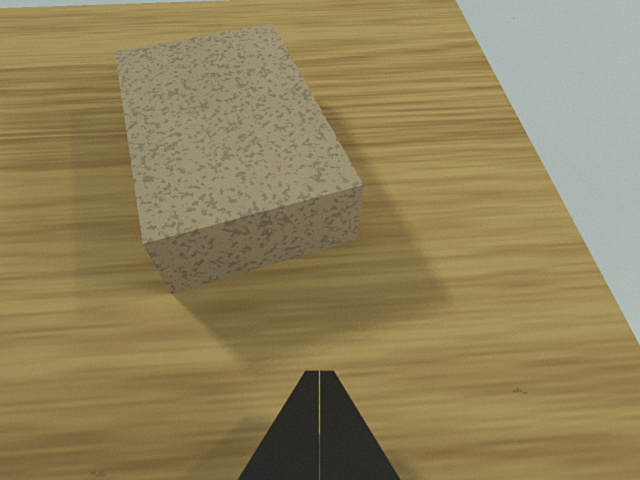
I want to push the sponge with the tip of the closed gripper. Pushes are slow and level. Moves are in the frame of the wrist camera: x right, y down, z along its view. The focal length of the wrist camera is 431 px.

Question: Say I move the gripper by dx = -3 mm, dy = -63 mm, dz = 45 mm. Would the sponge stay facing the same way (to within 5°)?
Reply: No

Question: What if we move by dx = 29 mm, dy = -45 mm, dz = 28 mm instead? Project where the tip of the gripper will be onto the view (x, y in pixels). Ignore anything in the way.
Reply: [405, 233]

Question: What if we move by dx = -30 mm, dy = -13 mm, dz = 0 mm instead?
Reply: [207, 351]

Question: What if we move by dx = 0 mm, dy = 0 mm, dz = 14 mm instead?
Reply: [319, 383]
